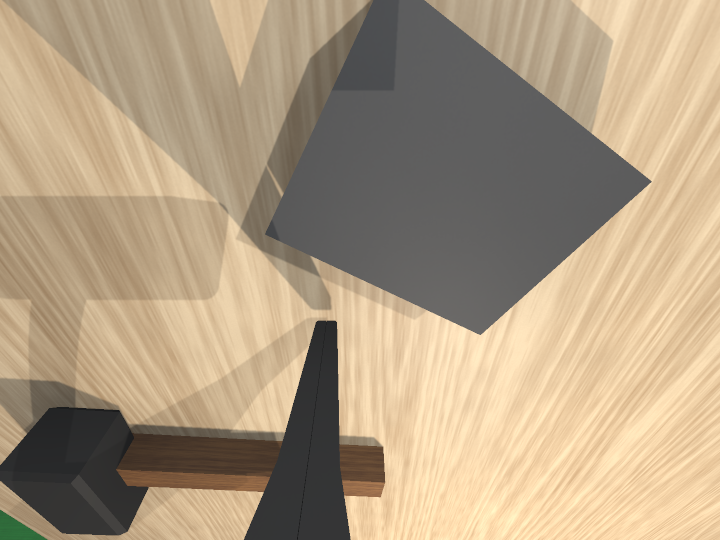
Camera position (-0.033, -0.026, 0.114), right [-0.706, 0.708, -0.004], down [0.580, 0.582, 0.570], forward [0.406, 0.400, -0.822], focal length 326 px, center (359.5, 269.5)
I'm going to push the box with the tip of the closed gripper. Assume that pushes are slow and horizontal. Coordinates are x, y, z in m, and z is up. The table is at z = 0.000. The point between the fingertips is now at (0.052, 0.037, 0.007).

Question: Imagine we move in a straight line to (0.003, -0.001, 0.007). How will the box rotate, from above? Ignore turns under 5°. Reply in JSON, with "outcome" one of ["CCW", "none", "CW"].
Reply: {"outcome": "CW"}
